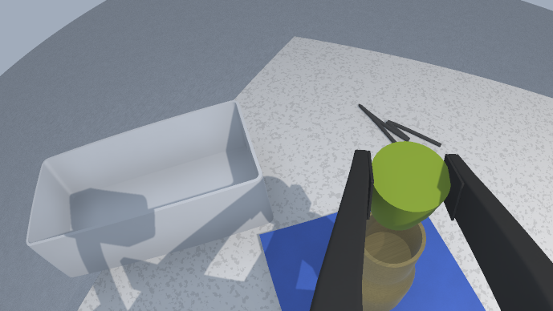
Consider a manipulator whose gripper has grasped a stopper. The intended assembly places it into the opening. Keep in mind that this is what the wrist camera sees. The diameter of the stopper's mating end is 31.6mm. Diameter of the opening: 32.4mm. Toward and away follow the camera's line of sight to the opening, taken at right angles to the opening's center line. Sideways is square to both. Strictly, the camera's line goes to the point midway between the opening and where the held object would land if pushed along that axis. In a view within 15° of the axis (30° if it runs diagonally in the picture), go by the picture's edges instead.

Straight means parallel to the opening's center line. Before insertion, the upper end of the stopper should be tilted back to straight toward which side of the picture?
Left
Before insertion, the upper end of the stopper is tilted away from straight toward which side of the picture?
Right
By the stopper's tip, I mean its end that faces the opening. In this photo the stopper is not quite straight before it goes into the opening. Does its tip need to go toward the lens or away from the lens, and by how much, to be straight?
Toward the lens, 4.4°
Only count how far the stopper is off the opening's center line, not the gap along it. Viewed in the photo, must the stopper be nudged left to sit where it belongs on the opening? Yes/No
No
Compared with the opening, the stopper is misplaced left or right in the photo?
Left
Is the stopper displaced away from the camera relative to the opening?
Yes
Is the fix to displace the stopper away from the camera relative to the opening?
No
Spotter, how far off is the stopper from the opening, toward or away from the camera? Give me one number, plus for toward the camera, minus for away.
-4 mm
